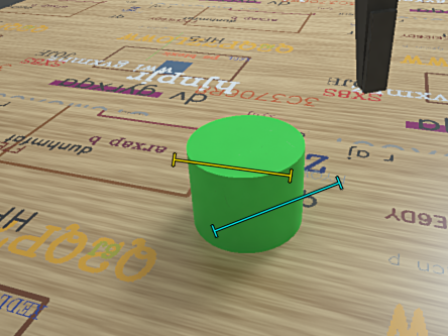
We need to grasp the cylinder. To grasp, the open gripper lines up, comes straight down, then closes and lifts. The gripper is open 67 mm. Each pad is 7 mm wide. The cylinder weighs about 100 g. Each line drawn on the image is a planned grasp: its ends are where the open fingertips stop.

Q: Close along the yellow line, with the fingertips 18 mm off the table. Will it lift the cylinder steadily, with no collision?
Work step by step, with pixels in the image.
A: Open fingertips: [174, 159] and [290, 175]
Way in: a finger hits the cylinder at [293, 130].
Answer: No.
